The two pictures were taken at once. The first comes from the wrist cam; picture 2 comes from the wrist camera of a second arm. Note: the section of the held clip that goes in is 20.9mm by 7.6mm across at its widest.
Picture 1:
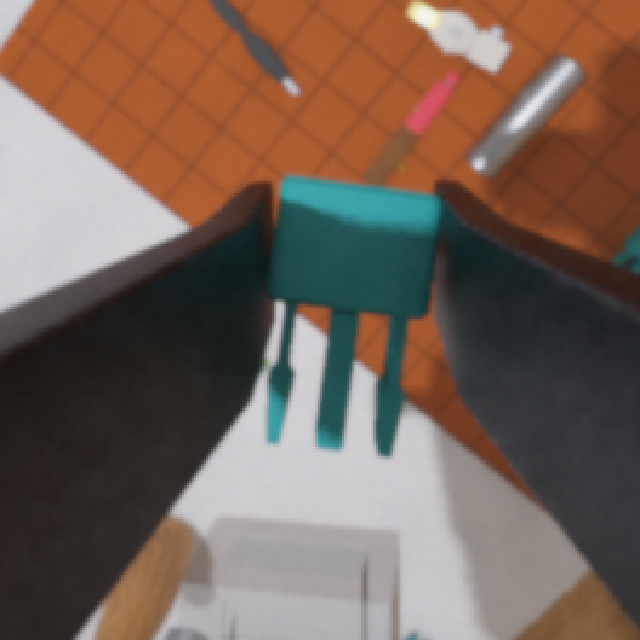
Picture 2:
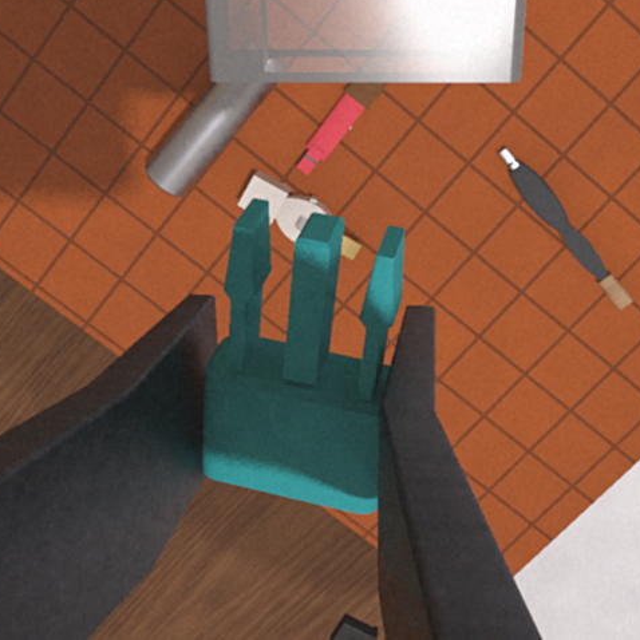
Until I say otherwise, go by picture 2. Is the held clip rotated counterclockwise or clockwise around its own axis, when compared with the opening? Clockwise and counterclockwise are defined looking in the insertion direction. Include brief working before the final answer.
Across its tip, its midline runs from [243, 211] to [399, 243]
Matched to the opening, that would run from [239, 218] to [401, 235]
So it's rolled about 11° counterclockwise
=> Counterclockwise
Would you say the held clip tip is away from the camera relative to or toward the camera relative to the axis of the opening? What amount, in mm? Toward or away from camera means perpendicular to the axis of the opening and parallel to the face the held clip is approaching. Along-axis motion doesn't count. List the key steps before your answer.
Picture 2: tip at [320, 227], opening at [365, 64]
Picture 1: tip at [327, 442], opening at [295, 555]
Let g be the gap along the axis, d the offset away from picture 2's camera, and s the offset to the right in picture 2
s ≈ -5.2 mm
In picture 2 it looks 18.4 mm out along the axis: 0.98 g - 0.19 d - 0.01 s = 18.4
In picture 1 it looks 14.7 mm out along the axis: 0.85 g + 0.52 d + 0.13 s = 14.7
Solving: g = 18.6 mm, d = -0.8 mm
=> Toward, 0.8 mm
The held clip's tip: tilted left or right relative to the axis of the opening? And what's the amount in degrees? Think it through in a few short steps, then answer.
Tip at [320, 227]
30 mm back along its center line: [300, 423]
If it were straight, that would be at [325, 443]
The difference has a component of 25.5 px left
At about 7.62 px/mm, that's 25.5 / 7.62 = 3.3 mm
Its rear end leans asin(3.3 / 30) = 6° that way, so its tip points right
=> Right, 6°
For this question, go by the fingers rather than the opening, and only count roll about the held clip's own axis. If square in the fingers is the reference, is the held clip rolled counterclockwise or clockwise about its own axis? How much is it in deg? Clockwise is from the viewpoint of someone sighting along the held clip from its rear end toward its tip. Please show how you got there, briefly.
Across its tip, its midline runs from [243, 211] to [399, 243]
Square in the fingers, that would run from [241, 213] to [400, 240]
So it's rolled about 4° counterclockwise
=> Counterclockwise, 4°
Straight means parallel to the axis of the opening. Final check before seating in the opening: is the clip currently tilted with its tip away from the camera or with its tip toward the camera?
It is tilted with its tip 8° toward the camera.
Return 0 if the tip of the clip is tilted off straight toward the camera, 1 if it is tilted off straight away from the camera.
0
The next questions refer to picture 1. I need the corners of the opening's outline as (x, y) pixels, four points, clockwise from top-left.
[236, 533], [368, 545], [361, 579], [220, 565]
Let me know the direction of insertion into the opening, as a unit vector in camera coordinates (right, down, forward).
[0.00, 1.00, 0.04]
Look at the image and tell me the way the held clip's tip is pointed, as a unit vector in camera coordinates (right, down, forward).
[-0.13, 0.99, -0.07]
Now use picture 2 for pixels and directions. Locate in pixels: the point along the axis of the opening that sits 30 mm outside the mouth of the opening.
[365, 312]
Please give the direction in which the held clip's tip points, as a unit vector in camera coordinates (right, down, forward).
[0.12, -0.84, -0.52]
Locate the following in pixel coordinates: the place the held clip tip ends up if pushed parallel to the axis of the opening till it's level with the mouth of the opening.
[317, 65]
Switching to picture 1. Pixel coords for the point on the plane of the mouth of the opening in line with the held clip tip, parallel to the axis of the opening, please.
[328, 561]
